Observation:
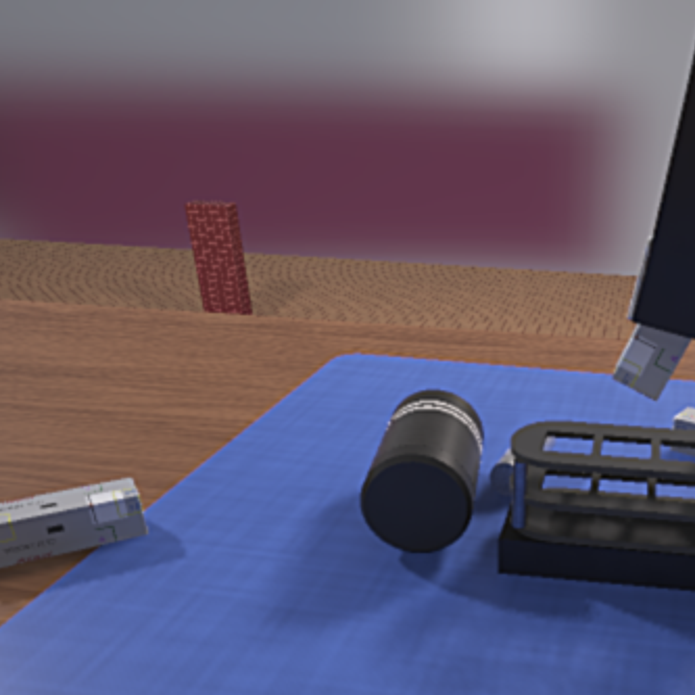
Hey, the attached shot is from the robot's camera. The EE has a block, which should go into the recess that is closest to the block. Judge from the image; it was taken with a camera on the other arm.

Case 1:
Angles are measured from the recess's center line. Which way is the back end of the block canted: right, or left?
It's canted right.

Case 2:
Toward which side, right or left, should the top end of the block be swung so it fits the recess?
left

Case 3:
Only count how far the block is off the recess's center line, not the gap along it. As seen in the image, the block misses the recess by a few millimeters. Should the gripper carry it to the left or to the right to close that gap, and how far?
To the left, 1.5 mm

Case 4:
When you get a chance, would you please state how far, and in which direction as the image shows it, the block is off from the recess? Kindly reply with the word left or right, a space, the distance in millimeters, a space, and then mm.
right 1.5 mm
